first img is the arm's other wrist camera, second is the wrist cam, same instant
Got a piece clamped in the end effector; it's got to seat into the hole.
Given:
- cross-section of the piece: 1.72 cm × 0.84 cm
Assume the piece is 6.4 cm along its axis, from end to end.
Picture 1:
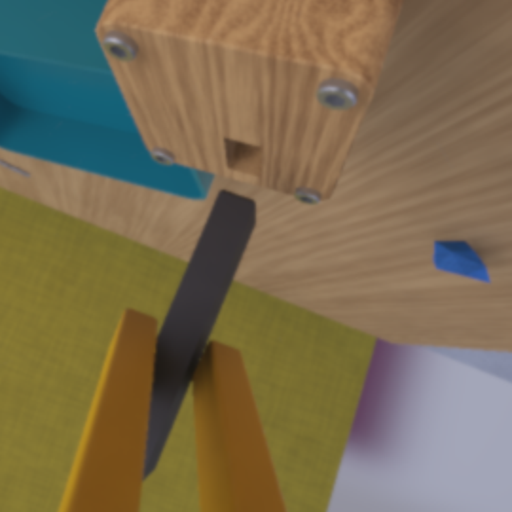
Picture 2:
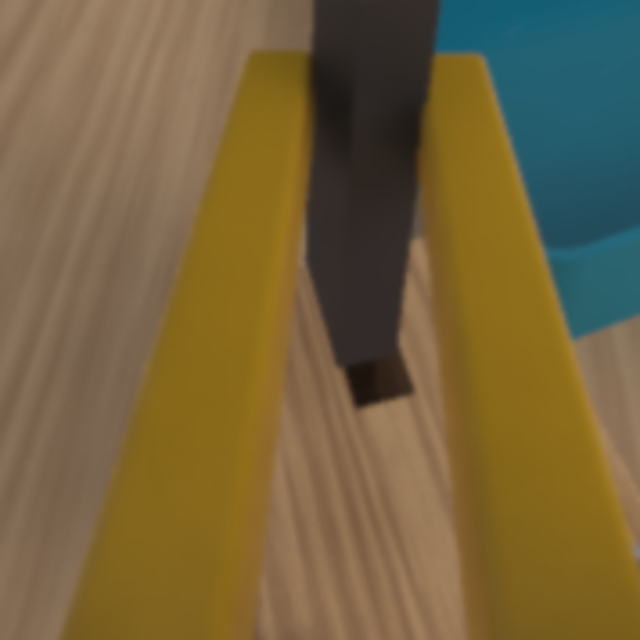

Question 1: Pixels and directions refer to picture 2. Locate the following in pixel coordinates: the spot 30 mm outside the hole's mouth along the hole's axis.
(368, 217)
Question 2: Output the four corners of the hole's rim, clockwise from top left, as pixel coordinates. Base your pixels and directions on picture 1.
(223, 137), (262, 147), (261, 177), (227, 168)
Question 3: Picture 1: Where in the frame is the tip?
(239, 205)
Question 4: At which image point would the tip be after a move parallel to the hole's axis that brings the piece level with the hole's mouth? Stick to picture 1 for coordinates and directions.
(255, 160)
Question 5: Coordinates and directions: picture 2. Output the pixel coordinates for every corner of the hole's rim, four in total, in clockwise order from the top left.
(322, 299), (378, 285), (416, 393), (355, 410)
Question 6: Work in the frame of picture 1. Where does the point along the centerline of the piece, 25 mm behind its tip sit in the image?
(198, 304)
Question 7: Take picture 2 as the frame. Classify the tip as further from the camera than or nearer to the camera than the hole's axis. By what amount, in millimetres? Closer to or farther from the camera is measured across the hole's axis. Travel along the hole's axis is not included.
2 mm nearer
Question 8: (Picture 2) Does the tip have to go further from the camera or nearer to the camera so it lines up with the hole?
further
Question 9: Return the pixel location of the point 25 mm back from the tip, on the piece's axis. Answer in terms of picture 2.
(357, 188)
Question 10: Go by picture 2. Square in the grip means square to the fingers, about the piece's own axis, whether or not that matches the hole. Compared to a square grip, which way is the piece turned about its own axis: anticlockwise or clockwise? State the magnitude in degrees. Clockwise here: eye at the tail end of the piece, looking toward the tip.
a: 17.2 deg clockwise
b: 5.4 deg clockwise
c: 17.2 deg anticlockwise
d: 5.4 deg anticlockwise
c
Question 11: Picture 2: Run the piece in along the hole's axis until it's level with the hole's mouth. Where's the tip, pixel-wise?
(348, 354)
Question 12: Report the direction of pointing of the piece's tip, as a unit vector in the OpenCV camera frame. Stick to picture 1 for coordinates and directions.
[0.40, -0.91, 0.14]
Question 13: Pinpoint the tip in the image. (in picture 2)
(348, 308)
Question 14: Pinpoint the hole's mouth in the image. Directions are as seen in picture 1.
(243, 158)
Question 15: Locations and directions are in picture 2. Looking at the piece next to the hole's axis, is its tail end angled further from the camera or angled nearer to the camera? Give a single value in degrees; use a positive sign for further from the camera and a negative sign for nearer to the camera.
2.2
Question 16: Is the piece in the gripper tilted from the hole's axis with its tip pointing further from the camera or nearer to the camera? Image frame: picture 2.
nearer
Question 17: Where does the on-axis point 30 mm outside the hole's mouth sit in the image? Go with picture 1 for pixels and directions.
(201, 274)
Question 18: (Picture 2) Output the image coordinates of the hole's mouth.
(367, 344)
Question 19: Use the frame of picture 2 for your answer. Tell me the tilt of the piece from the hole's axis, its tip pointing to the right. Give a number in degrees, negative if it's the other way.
-2.8
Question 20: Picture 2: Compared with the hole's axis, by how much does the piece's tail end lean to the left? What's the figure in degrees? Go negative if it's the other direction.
-2.8
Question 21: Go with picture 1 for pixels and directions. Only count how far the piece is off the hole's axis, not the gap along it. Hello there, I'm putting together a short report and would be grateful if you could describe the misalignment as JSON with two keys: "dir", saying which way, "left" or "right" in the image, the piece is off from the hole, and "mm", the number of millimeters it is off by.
{"dir": "right", "mm": 3}
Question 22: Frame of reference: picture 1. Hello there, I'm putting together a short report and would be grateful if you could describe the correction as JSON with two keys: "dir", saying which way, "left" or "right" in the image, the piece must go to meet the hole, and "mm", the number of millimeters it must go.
{"dir": "left", "mm": 3}
